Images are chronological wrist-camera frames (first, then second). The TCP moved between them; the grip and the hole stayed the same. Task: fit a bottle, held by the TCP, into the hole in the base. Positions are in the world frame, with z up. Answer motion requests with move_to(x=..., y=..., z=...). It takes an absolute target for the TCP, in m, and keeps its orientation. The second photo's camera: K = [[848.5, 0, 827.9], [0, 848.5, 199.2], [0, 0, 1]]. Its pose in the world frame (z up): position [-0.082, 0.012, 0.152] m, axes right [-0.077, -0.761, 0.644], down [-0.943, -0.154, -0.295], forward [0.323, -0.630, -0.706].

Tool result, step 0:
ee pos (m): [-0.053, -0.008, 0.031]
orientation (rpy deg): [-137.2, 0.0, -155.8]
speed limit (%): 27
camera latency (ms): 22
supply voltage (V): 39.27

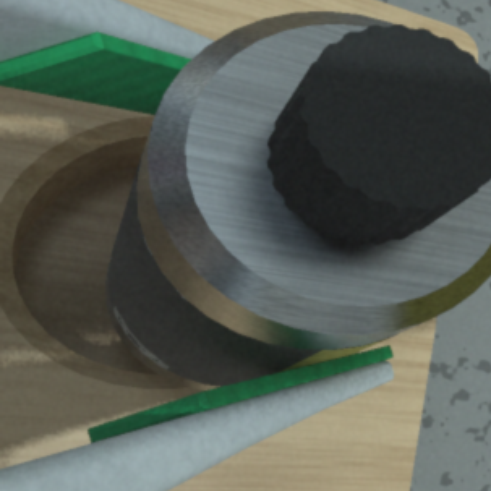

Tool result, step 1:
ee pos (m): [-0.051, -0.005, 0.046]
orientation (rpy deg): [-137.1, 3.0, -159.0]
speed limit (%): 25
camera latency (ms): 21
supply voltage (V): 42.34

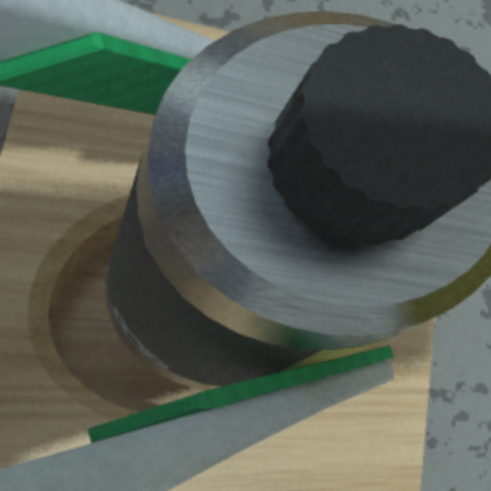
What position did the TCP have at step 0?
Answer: [-0.053, -0.008, 0.031]
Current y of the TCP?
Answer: -0.005 m
